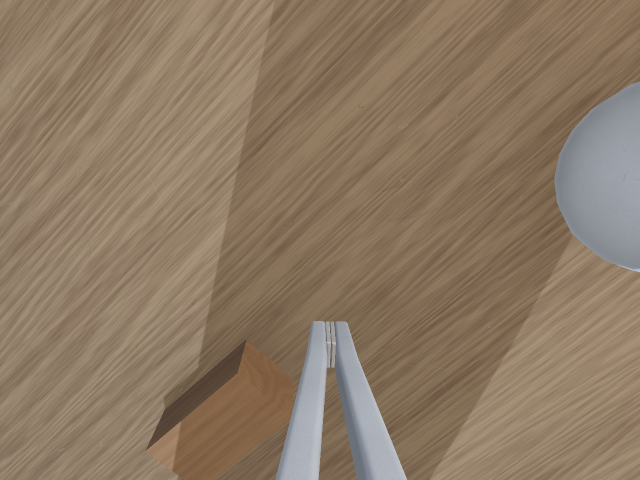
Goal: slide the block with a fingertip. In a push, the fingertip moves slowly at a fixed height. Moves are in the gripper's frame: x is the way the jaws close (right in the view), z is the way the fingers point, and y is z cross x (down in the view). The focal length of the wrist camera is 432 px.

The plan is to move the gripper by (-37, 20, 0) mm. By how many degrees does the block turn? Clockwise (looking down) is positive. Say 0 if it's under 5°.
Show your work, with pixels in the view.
The push goes from (329, 333) to (244, 370).
In the view, it goes mostly left.
The center of mass is at (223, 413).
The push's line passes above the center of mass.
Pushing left, above the center of mass, turns it counterclockwise.
Answer: -14
